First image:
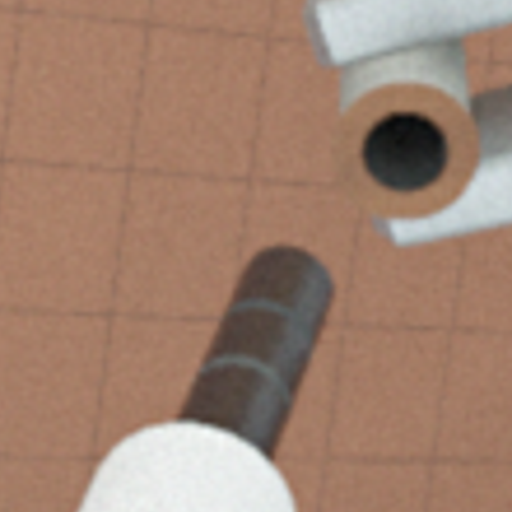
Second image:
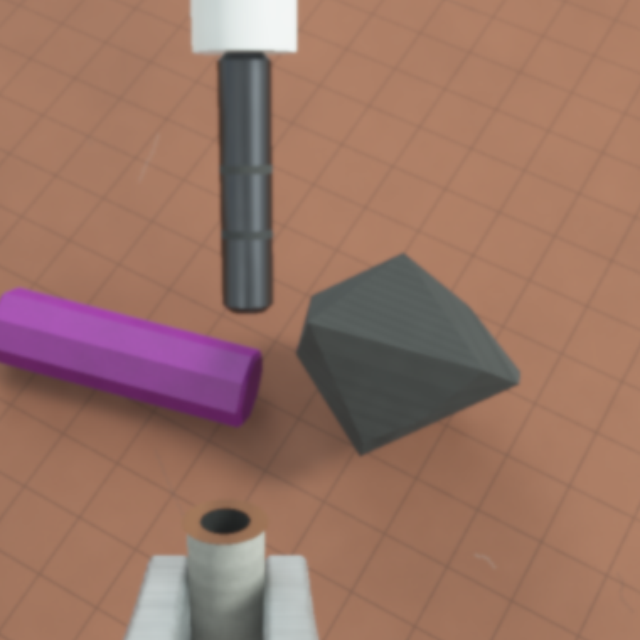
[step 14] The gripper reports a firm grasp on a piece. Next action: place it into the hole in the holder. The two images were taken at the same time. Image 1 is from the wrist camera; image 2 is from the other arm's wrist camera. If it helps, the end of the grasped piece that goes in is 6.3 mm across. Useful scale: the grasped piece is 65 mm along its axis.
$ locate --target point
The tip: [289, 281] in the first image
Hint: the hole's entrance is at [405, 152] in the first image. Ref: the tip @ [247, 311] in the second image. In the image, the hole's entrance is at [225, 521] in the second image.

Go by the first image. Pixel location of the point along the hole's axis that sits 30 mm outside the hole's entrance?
[409, 316]

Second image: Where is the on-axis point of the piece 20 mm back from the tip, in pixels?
[245, 142]

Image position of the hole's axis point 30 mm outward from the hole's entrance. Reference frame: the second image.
[220, 298]

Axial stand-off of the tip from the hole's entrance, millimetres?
25.8 mm

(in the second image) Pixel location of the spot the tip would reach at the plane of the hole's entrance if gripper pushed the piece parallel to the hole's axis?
[249, 493]

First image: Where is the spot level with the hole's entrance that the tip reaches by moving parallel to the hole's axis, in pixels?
[299, 143]

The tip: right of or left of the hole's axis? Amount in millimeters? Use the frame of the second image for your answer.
3.3 mm right

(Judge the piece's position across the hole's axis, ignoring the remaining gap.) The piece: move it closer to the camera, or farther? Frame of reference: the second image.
Closer

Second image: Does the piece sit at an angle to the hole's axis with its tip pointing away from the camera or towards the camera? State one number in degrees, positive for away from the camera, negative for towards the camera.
-10

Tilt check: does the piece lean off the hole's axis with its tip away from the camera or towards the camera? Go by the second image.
Towards

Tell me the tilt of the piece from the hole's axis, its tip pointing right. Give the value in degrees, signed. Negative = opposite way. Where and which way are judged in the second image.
0

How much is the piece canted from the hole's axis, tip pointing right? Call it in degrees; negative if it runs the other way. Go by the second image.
0

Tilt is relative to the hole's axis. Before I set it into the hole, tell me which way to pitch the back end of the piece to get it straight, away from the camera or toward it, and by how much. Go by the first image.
Toward the camera by 4°

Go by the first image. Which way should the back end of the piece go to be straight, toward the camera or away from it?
Toward the camera, by 4°.

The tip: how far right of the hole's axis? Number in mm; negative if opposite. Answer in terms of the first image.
-7.9

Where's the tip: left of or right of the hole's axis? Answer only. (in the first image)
Left
